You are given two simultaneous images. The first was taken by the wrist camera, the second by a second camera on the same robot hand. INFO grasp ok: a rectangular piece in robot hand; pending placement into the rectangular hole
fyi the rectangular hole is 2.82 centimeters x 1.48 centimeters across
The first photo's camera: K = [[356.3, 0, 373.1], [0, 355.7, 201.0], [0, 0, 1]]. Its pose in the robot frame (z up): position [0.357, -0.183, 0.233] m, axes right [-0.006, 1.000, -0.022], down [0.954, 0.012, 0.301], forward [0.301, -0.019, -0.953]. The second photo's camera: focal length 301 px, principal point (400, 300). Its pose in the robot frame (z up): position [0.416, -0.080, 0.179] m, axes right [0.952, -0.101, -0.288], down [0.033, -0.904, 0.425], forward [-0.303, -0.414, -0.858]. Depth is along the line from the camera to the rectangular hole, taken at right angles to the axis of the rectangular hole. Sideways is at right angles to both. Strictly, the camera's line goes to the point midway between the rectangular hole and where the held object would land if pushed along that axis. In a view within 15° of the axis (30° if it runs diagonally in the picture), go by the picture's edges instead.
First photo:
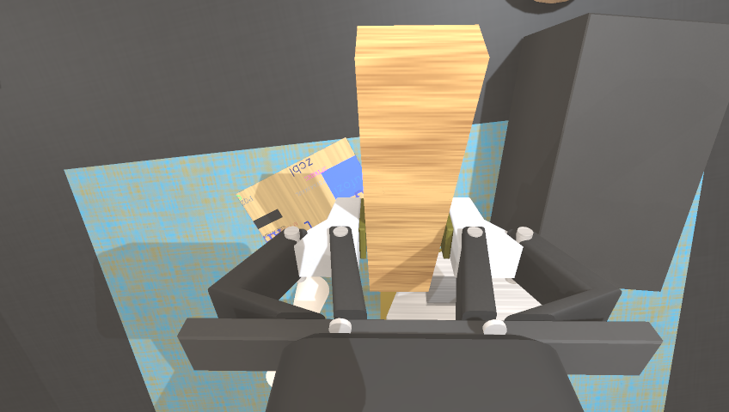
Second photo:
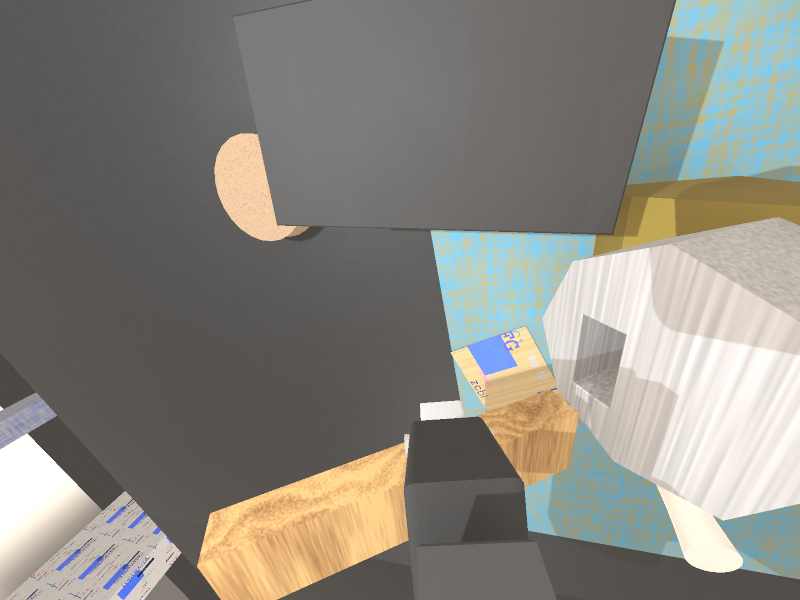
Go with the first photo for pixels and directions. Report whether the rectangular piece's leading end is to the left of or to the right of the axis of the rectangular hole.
left
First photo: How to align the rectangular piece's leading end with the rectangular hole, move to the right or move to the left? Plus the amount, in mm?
26.6 mm right
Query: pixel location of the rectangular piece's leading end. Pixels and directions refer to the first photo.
(398, 278)
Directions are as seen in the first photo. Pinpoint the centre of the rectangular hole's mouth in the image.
(455, 290)
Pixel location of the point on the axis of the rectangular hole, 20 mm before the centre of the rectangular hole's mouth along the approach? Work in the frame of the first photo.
(463, 271)
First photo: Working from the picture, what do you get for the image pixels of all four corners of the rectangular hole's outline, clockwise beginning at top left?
(424, 275), (482, 275), (488, 305), (426, 304)
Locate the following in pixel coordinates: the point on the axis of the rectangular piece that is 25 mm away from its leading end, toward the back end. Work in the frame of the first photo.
(401, 251)
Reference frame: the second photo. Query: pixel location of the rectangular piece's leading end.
(559, 428)
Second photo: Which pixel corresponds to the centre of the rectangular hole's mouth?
(595, 361)
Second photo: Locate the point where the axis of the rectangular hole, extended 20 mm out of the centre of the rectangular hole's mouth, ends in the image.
(545, 378)
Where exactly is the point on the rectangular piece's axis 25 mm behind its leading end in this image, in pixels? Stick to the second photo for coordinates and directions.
(500, 452)
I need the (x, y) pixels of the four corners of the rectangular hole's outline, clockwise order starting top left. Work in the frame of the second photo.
(582, 314), (625, 335), (608, 408), (571, 381)
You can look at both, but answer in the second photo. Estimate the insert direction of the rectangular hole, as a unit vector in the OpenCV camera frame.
[0.94, -0.23, 0.24]
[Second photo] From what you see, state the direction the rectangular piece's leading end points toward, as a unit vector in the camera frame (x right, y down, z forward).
[0.94, -0.23, 0.24]
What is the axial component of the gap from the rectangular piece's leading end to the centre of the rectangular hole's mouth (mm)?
9.6
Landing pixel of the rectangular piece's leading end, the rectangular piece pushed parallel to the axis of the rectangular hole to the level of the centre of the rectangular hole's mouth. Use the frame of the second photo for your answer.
(580, 419)
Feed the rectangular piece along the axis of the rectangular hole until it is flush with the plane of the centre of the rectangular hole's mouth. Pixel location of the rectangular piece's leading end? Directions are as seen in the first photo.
(397, 287)
